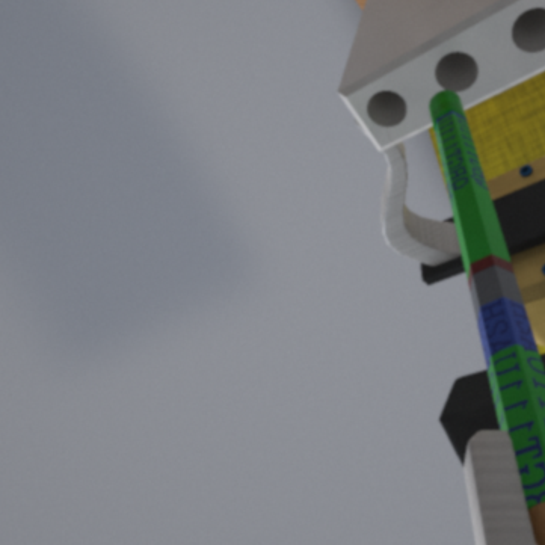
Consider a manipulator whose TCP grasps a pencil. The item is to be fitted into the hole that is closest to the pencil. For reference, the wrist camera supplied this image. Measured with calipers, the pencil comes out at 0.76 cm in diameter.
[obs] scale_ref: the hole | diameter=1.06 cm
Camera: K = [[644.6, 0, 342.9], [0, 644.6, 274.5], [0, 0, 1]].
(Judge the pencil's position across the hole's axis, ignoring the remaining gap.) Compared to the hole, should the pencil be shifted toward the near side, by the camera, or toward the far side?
Toward the near side, 2.0 mm.
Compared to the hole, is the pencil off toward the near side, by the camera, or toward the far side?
Toward the far side, 2.0 mm.
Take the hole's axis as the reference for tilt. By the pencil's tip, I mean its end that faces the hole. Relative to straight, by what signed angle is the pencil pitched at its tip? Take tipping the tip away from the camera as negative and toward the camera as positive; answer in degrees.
-3°
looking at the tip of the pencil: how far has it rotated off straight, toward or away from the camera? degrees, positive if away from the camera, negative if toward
+3°
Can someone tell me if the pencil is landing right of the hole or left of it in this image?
It's landing left of it.
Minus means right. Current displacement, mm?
2.4 mm
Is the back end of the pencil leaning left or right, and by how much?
Right, 8°
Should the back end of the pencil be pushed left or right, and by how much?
Left, 8°
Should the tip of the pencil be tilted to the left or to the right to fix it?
The tip should be tilted to the right.
